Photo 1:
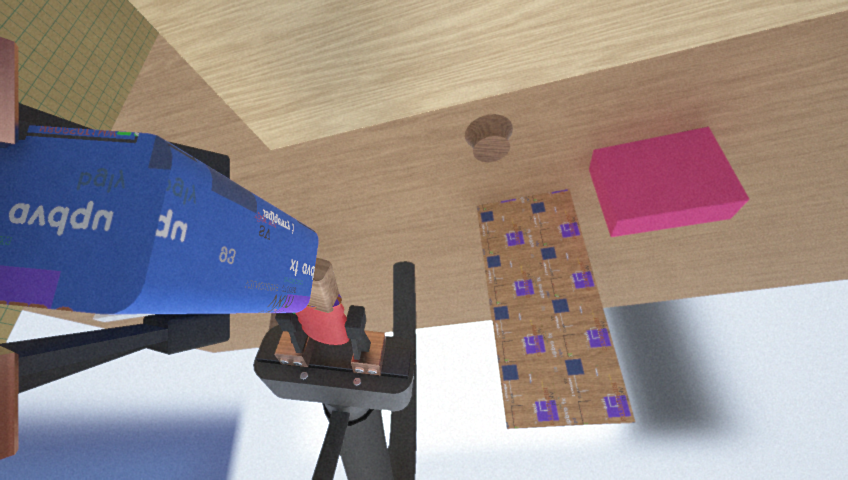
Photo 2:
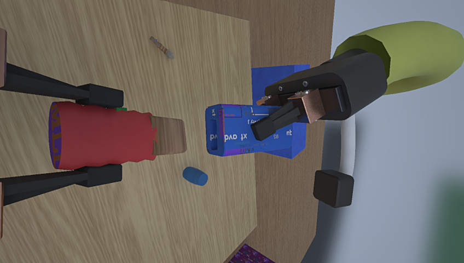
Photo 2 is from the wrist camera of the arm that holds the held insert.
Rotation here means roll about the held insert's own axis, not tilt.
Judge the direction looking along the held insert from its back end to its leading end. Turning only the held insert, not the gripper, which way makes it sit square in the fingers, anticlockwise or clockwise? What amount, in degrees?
clockwise, 9.1 degrees
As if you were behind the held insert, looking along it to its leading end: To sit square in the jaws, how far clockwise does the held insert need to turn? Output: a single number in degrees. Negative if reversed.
9.1
